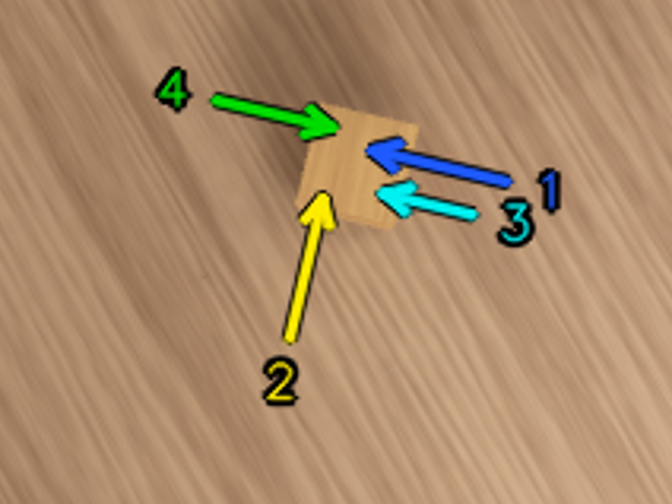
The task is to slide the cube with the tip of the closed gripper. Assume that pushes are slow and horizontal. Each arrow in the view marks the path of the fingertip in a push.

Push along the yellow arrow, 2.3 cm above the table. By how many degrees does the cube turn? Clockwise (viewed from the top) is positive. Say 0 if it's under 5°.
16
